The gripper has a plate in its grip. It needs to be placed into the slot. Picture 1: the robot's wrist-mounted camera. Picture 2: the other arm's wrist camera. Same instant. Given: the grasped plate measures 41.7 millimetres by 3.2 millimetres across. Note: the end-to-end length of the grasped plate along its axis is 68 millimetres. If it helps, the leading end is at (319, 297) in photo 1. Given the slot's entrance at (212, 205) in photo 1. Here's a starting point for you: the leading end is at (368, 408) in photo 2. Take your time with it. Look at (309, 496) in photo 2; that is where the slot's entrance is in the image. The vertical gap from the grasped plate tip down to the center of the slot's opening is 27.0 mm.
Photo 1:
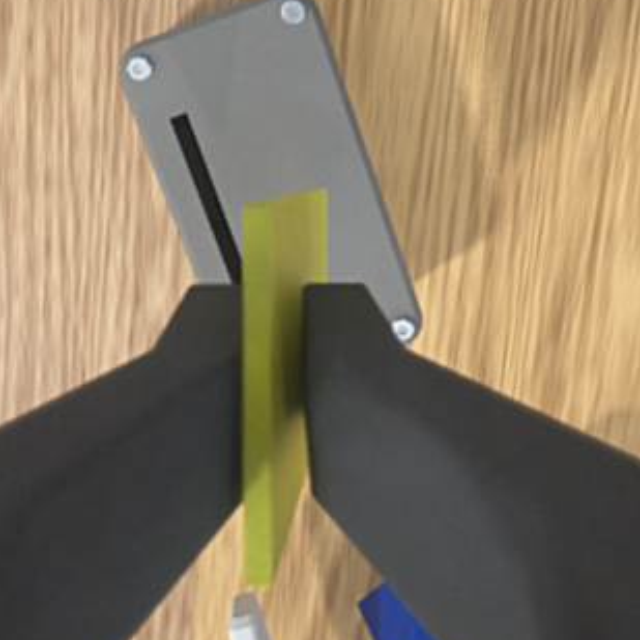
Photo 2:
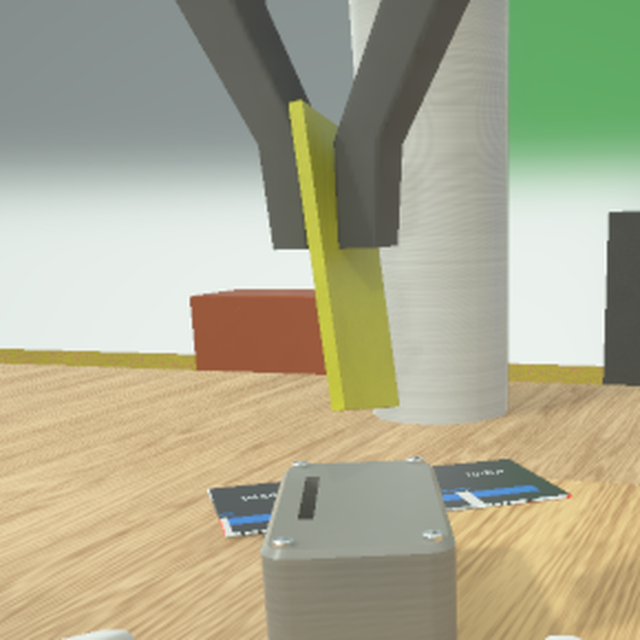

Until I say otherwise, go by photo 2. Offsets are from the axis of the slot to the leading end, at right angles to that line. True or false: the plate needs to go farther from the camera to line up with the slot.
True

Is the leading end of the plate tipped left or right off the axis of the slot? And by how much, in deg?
right, 5°

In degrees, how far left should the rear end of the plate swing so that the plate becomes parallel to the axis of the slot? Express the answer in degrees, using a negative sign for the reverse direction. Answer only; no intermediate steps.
-5

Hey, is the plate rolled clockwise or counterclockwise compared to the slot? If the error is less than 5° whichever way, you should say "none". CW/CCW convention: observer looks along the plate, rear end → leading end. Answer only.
clockwise

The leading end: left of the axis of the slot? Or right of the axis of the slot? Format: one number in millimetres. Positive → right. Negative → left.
16.4

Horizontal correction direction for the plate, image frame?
left

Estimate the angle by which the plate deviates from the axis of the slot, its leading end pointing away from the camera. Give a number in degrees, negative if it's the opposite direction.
-12
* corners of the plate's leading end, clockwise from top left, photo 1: (311, 187), (327, 187), (327, 406), (311, 405)
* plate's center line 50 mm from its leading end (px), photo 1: (280, 358)
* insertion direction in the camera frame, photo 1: [0.03, -0.19, 0.98]
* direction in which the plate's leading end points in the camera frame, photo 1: [0.19, -0.02, 0.98]
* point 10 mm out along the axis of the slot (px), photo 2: (307, 460)
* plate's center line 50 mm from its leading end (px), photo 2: (340, 201)
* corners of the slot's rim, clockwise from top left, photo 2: (306, 477), (319, 476), (313, 519), (297, 519)
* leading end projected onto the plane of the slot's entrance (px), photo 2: (373, 513)
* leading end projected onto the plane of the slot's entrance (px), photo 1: (312, 258)

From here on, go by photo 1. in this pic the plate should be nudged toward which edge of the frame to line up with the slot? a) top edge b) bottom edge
a
